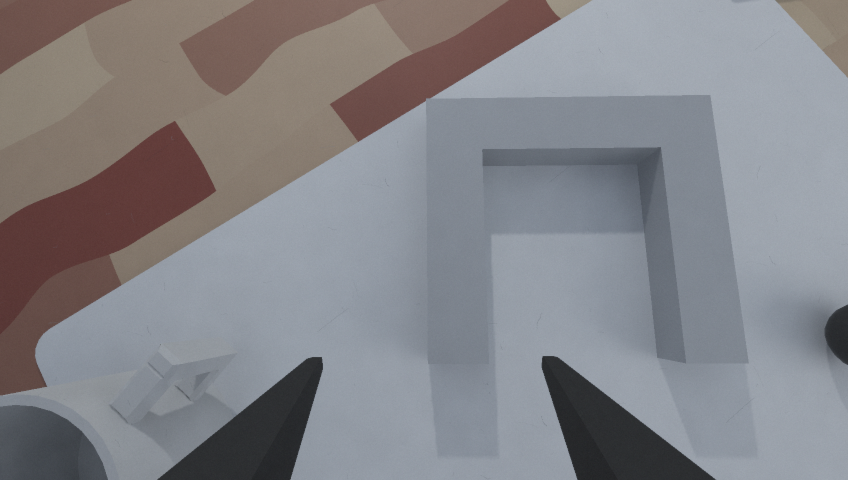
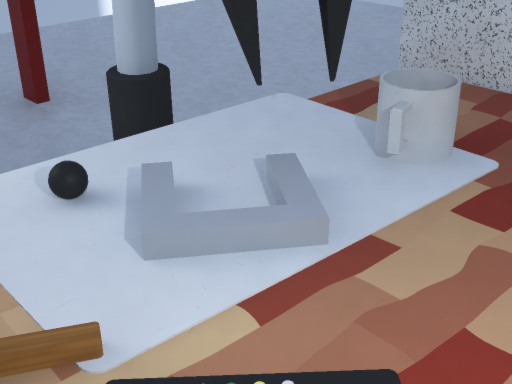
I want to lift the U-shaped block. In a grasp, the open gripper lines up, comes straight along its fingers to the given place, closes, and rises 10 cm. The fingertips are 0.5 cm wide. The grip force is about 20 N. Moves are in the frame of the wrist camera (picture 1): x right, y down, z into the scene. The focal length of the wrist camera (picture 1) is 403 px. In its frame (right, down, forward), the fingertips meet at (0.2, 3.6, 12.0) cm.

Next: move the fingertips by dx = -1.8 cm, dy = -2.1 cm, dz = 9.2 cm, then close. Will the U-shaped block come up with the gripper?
No.

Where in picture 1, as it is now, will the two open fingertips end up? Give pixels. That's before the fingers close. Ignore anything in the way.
(333, 269) and (456, 268)

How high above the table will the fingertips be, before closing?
1.2 cm
